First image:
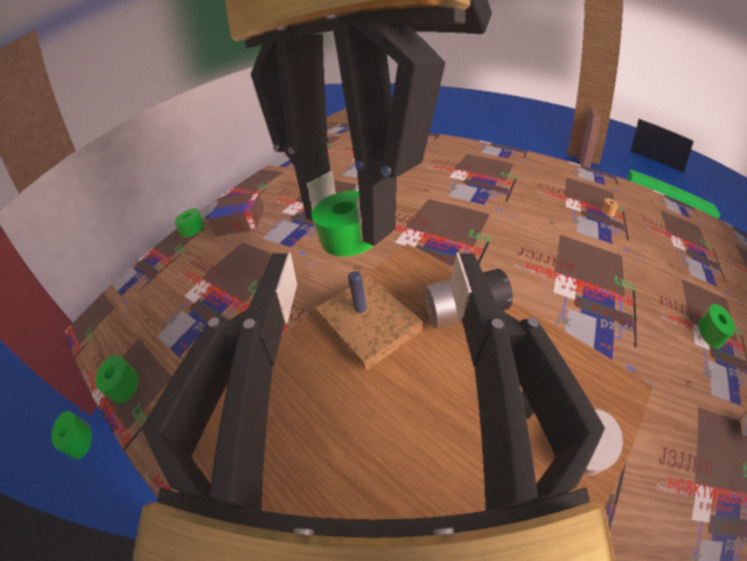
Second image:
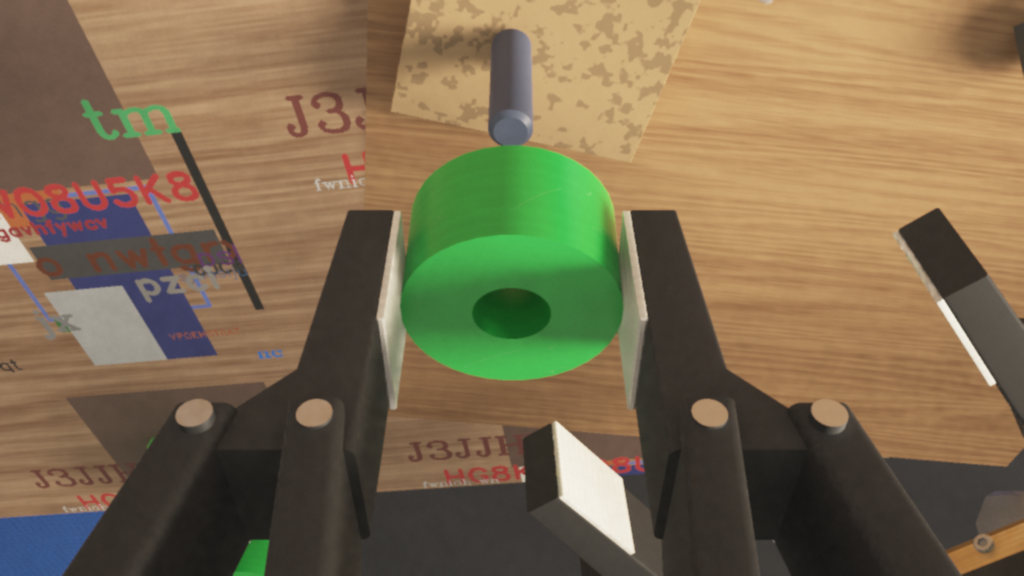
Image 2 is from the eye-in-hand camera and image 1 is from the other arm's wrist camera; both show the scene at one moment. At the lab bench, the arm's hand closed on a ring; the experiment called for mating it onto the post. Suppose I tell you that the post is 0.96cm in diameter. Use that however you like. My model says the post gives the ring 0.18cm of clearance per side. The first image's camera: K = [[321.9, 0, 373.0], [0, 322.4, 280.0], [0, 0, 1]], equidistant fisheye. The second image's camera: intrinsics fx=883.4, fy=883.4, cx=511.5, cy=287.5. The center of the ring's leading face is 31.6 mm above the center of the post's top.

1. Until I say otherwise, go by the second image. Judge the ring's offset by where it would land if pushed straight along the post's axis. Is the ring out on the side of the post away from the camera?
No
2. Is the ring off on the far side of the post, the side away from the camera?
No
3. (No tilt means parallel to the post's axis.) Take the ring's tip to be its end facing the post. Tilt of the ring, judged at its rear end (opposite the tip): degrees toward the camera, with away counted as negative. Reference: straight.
-3°
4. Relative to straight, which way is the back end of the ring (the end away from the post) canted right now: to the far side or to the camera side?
Far side
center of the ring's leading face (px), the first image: (349, 236)
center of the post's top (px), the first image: (354, 274)
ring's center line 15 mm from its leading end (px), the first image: (345, 216)
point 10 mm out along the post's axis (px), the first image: (352, 263)
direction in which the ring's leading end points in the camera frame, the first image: [0.13, 0.67, 0.73]
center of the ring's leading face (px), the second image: (512, 224)
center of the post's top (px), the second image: (510, 132)
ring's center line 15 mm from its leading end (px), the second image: (511, 284)
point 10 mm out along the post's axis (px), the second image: (510, 160)
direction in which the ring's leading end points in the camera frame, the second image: [0.01, -0.74, 0.67]
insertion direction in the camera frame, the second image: [0.00, -0.70, 0.71]
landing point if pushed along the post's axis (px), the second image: (513, 125)
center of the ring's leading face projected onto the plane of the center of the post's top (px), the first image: (356, 273)
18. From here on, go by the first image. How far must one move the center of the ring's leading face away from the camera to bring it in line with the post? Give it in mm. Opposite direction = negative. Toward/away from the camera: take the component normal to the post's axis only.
-0.7
